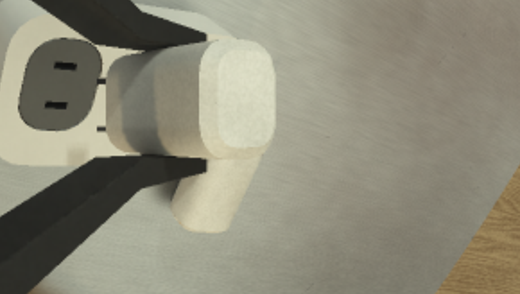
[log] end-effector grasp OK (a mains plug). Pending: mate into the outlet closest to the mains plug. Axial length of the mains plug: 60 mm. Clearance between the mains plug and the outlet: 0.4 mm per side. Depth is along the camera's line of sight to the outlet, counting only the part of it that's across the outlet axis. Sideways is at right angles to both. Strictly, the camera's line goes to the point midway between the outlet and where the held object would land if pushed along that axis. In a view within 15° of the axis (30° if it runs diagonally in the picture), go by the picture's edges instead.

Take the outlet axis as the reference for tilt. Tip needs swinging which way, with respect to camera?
Toward the camera.

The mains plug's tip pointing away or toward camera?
away

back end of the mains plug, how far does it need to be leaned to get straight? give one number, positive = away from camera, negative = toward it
+19.0°

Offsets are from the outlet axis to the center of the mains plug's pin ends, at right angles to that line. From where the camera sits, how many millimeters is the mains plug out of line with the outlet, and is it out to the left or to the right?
6.7 mm, to the right

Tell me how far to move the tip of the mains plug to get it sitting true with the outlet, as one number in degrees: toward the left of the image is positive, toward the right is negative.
-20.9°
